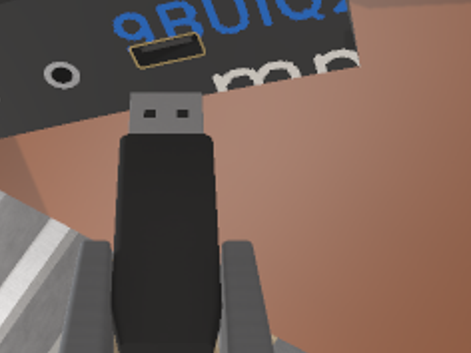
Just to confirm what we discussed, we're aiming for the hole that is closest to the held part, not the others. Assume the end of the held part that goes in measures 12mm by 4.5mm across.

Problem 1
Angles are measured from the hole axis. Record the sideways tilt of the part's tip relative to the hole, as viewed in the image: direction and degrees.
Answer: Left, 3°
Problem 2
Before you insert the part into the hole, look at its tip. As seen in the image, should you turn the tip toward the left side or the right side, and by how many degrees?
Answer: The right side, 3 degrees
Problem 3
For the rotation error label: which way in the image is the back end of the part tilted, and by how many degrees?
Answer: Right, 3°
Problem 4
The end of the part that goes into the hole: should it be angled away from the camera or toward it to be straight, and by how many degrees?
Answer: Toward the camera, 5°
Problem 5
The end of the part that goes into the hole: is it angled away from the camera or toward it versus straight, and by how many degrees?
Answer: Away from the camera, 5°
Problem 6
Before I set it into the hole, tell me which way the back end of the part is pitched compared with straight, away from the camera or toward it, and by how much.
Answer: Toward the camera by 5°
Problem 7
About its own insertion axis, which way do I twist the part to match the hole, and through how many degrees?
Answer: Counterclockwise, through 19 degrees.
